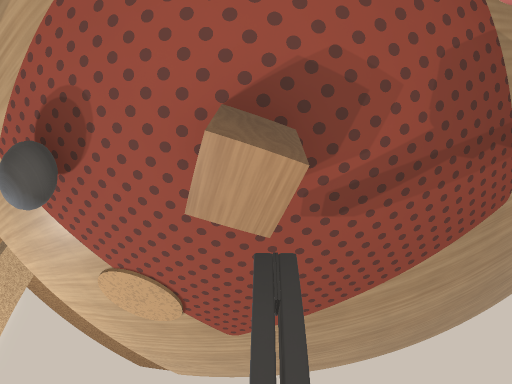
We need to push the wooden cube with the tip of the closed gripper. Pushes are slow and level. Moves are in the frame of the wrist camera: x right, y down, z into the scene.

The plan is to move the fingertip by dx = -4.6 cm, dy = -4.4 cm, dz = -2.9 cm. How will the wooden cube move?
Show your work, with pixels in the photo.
The push goes from [274, 262] to [175, 182].
In the photo, it goes mostly left.
The center of mass is at [244, 167]. Projected to the push's height, it's at [243, 179].
The push's line passes below the center of mass.
Pushing left, below the center of mass, turns it clockwise.
Answer: It slides, and turns clockwise by about 25° (seen from above).
